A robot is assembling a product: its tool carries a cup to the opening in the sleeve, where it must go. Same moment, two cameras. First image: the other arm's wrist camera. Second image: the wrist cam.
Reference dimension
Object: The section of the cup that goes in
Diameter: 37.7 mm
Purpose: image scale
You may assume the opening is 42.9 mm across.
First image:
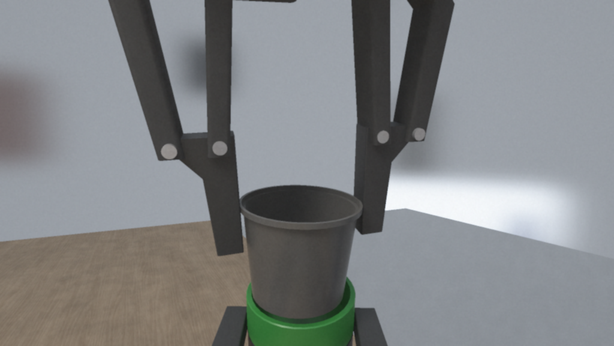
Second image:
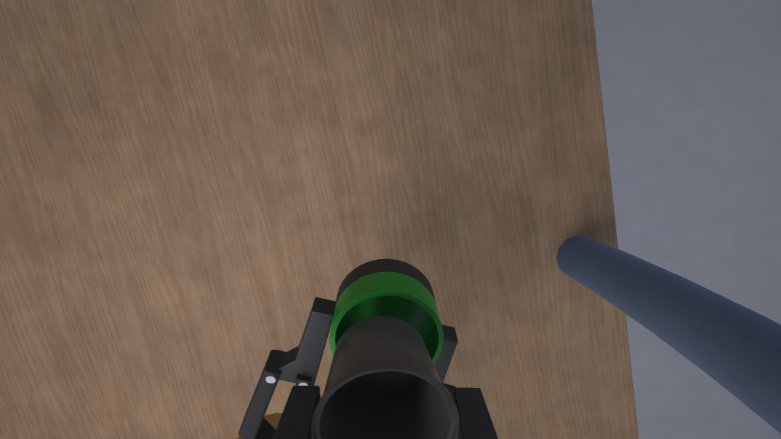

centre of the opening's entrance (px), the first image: (301, 288)
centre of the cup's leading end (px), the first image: (298, 288)
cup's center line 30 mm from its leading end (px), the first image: (300, 220)
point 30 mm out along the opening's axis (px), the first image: (301, 225)
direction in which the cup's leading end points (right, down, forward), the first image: [-0.04, 0.97, 0.22]
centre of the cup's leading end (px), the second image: (380, 356)
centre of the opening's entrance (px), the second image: (387, 341)
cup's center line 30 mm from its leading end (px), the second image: (384, 411)
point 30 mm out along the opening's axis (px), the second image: (389, 394)
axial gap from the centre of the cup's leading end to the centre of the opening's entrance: 4 mm
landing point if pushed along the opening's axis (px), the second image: (380, 350)
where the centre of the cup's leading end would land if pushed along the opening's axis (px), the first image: (297, 296)
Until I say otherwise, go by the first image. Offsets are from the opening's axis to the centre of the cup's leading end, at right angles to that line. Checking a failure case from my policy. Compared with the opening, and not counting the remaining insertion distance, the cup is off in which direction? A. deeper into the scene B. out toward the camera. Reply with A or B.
B
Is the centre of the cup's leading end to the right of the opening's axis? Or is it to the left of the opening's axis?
left
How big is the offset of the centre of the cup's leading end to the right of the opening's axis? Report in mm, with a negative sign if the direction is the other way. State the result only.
-1
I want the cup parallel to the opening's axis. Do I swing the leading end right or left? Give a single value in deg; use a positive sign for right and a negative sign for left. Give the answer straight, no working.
1
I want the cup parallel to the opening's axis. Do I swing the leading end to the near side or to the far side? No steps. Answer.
far side
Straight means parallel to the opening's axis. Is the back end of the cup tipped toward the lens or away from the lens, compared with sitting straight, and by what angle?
Away from the lens, 3°
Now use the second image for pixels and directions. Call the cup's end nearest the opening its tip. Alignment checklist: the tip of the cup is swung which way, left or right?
left
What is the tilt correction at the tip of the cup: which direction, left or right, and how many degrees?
Right, 2°
